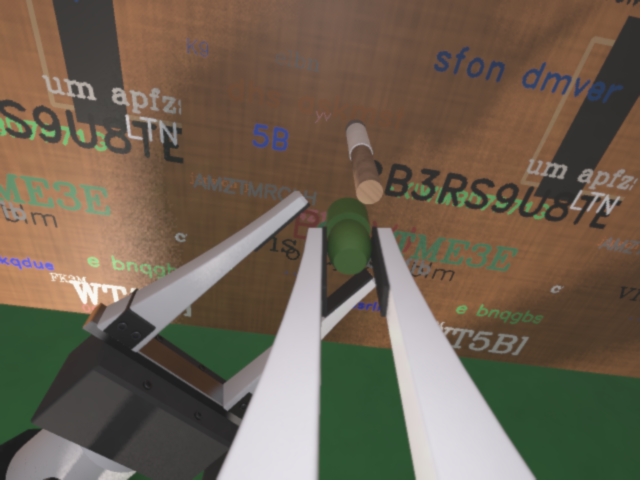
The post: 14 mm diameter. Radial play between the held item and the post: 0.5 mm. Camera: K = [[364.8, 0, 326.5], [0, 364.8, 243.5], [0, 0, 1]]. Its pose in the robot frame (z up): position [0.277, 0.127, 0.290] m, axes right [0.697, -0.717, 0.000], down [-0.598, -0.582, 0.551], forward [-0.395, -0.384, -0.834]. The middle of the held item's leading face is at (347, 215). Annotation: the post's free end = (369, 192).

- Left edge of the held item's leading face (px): (326, 218)
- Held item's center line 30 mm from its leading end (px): (349, 254)
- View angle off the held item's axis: 30 degrees
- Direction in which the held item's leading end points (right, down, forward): [0.01, -0.57, 0.82]
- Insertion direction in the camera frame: [0.00, -0.55, 0.83]
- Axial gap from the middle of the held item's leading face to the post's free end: 29.7 mm
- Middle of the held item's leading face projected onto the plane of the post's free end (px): (344, 187)
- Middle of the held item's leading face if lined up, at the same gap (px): (375, 220)

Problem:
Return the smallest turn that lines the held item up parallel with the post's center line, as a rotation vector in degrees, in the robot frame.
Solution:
[0, 1, 0]

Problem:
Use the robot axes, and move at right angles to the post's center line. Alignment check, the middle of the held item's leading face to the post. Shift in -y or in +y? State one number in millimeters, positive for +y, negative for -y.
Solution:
-11.3

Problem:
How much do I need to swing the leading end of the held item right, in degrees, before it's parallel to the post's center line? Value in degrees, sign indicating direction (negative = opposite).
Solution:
-1

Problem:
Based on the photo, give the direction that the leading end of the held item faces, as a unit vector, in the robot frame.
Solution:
[0.02, 0.00, -1.00]

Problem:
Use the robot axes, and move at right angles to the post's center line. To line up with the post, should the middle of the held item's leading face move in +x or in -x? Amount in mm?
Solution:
+x, 7.4 mm

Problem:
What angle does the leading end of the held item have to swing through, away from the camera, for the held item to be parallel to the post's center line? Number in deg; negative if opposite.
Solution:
+1

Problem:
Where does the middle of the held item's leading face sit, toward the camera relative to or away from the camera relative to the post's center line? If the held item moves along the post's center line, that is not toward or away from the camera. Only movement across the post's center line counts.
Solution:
Toward

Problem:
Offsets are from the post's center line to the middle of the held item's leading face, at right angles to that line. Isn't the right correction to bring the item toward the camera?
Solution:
No

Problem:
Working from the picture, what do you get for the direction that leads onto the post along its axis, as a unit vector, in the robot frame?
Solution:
[0.00, 0.00, -1.00]
